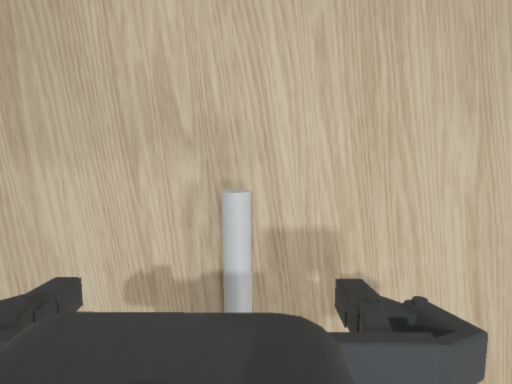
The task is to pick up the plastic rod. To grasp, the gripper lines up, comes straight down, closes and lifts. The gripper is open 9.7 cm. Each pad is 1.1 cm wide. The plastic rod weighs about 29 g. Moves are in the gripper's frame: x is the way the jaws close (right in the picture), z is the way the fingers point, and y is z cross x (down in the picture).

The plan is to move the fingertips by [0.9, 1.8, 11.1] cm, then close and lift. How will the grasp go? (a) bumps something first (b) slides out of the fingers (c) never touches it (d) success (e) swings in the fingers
d
